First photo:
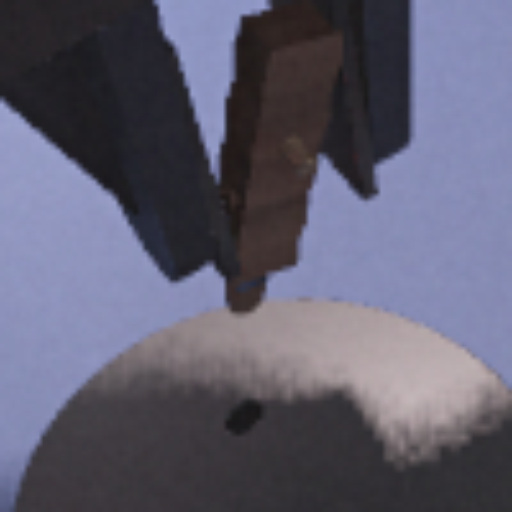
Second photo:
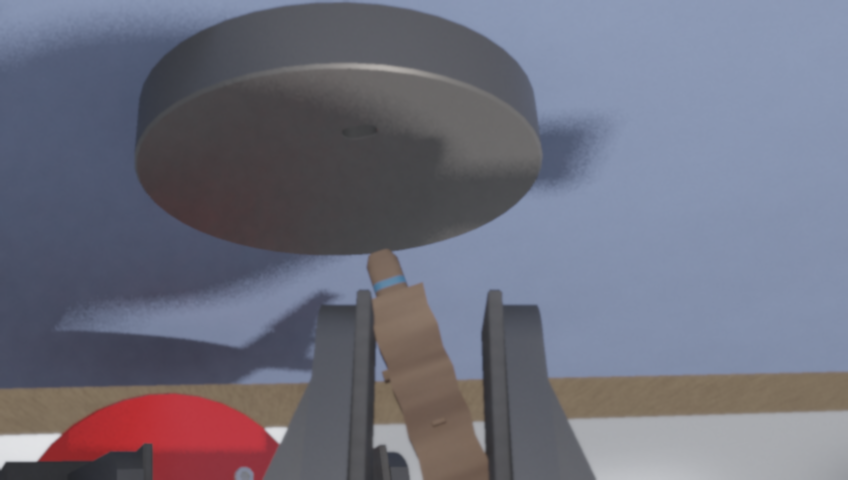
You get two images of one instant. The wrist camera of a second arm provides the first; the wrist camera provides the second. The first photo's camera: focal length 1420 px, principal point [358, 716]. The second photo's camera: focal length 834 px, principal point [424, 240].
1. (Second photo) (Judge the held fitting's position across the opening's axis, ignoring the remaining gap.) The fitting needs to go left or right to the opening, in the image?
Left

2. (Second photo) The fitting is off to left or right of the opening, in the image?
Right

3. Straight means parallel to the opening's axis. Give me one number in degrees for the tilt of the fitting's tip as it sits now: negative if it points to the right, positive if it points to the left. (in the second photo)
+16°

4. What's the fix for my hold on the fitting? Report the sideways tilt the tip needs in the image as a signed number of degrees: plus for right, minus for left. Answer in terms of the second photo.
16°

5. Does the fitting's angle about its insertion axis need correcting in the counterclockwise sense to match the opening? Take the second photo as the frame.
Yes.
